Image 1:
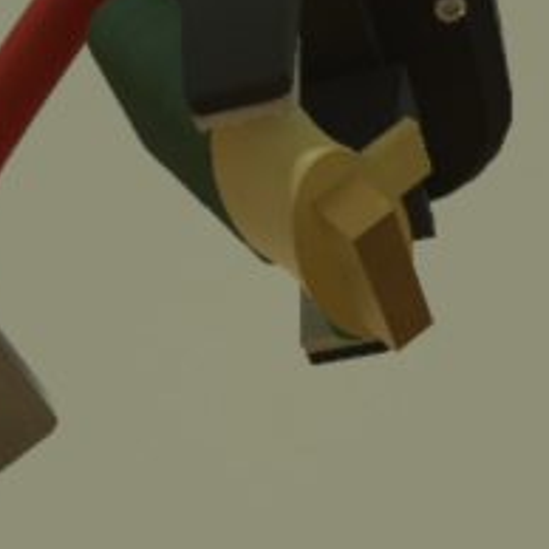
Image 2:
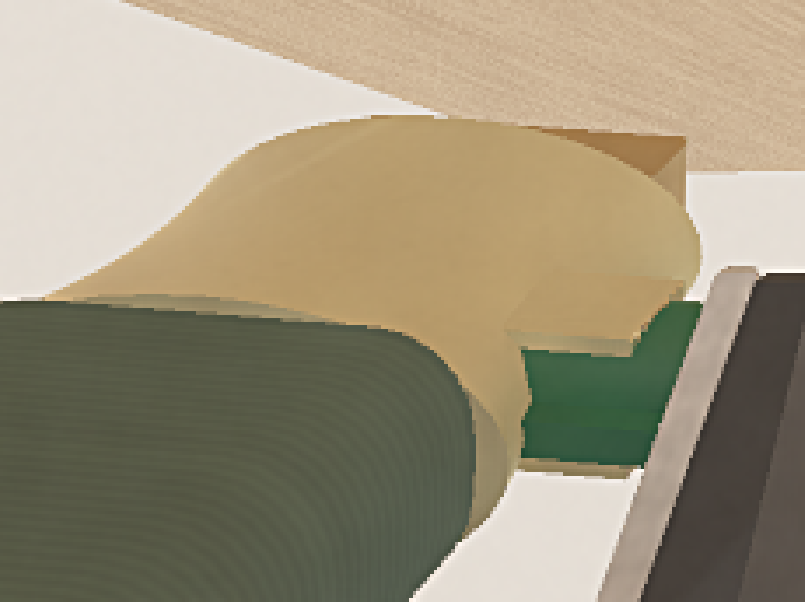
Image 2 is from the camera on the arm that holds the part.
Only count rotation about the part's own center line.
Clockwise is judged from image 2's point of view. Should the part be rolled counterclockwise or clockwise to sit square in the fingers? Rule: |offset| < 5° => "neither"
neither

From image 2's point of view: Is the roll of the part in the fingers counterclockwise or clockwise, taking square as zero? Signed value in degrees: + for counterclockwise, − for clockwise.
-2.2

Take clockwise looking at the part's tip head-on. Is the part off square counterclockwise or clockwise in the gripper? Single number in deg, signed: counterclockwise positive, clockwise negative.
2.2
